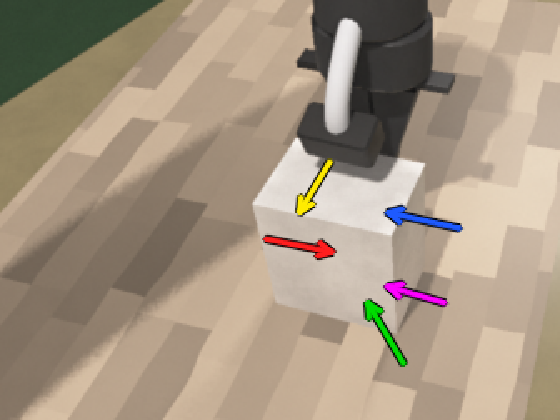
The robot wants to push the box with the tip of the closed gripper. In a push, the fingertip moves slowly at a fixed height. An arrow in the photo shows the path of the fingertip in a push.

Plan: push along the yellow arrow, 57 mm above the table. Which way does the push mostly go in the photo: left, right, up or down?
down

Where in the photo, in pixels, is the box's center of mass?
(346, 237)

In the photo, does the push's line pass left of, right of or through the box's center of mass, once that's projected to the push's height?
Left of it

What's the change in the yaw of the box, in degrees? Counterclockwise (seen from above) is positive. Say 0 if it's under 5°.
24
